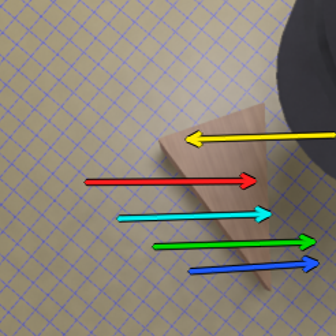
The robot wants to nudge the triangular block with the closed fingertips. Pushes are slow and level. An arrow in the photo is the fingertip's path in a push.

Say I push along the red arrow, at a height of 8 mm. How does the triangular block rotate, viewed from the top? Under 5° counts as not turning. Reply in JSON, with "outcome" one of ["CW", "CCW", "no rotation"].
{"outcome": "CW"}
